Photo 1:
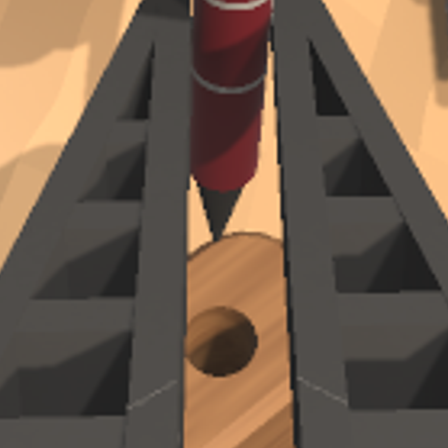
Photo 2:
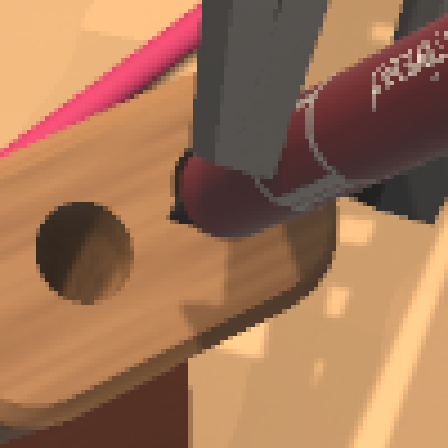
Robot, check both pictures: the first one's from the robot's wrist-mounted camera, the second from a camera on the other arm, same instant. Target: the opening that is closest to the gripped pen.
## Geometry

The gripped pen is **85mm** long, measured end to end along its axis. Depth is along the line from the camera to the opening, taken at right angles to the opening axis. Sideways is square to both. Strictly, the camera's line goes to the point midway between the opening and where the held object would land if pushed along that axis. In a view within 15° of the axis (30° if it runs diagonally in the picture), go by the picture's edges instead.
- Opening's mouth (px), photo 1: [219, 341]
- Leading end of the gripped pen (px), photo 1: [216, 239]
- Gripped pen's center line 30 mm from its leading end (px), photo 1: [229, 53]
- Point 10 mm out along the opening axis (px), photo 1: [218, 295]
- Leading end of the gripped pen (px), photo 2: [173, 216]
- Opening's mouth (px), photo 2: [84, 252]
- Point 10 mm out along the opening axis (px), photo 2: [126, 231]
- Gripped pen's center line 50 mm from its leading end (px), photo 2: [419, 98]
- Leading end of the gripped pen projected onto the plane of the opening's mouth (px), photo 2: [84, 259]
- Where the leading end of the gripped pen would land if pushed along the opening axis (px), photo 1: [219, 336]

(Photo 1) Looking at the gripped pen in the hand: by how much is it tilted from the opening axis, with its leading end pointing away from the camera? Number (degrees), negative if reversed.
-3

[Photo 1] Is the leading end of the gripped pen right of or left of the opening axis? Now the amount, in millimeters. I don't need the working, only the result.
0.0 mm

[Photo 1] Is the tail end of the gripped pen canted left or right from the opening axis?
Right

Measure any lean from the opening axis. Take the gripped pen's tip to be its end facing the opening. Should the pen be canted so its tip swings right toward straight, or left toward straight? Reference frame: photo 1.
Right

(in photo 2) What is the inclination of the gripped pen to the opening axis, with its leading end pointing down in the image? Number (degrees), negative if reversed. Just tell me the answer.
0

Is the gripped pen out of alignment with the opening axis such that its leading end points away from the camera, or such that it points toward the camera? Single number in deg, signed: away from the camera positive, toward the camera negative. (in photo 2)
+4

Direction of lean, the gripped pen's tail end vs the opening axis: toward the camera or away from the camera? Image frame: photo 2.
Toward
